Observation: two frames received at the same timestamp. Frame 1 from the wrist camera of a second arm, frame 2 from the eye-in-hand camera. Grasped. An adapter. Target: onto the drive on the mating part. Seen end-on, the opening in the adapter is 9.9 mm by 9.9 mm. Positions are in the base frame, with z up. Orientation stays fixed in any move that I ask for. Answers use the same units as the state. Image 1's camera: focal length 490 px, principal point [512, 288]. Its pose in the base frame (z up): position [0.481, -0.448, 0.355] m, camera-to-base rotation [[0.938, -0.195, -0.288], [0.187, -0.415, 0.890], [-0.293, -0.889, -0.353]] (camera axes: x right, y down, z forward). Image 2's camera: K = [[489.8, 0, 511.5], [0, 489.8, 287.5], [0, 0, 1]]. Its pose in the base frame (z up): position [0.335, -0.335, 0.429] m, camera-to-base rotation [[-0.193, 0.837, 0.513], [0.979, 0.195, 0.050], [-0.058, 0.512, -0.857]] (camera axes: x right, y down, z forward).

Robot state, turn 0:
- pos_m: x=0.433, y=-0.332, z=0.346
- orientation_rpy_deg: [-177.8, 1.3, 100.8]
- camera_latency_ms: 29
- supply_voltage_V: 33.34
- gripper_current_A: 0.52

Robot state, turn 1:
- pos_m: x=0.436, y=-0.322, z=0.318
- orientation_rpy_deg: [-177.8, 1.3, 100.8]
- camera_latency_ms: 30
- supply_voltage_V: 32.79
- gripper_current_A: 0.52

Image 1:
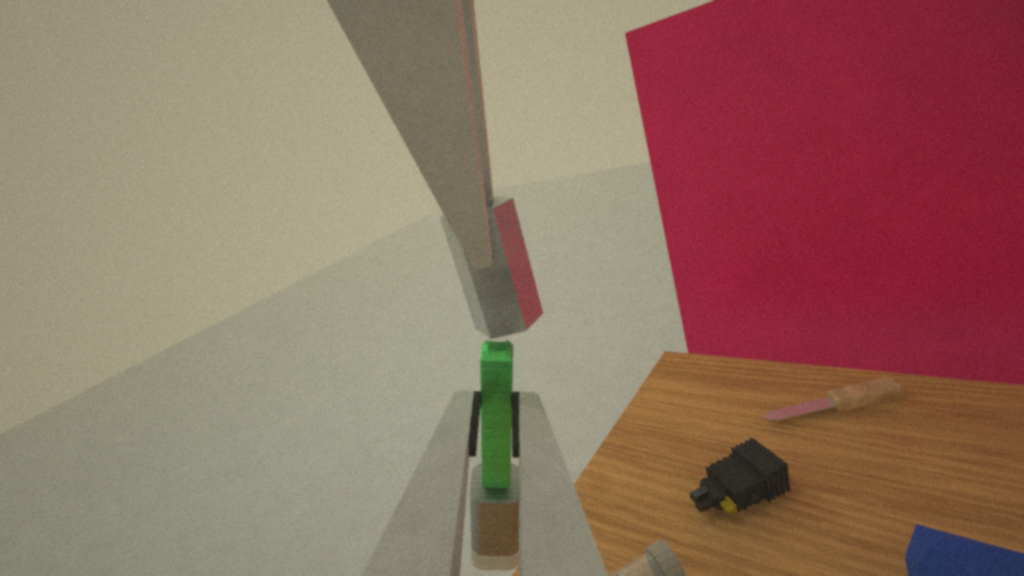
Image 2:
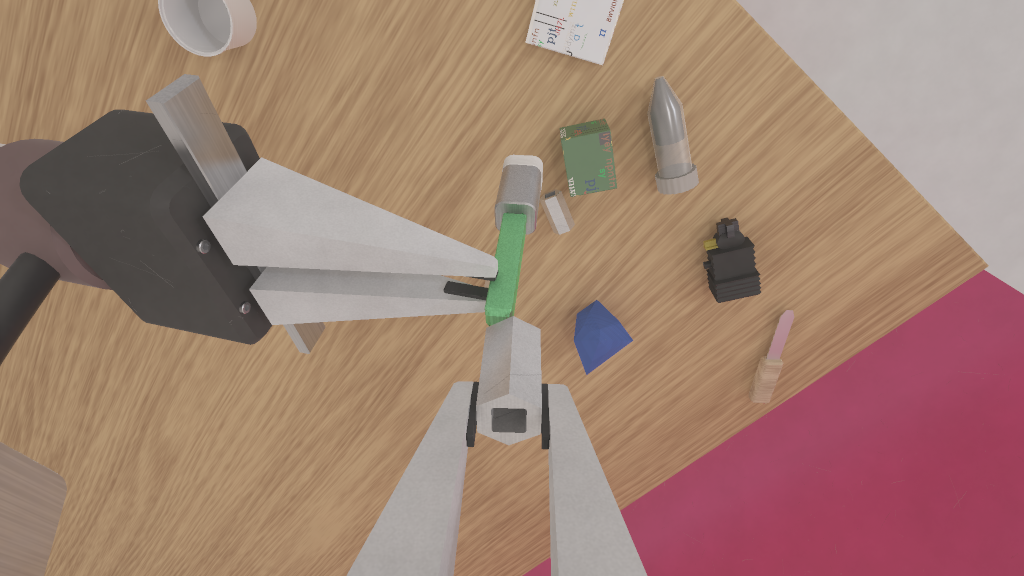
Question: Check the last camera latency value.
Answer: 30 ms

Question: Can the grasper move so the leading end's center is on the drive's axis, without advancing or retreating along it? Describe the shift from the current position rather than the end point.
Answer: x=-0.002, y=-0.006, z=0.001

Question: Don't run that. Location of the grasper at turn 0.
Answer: x=0.433, y=-0.332, z=0.346
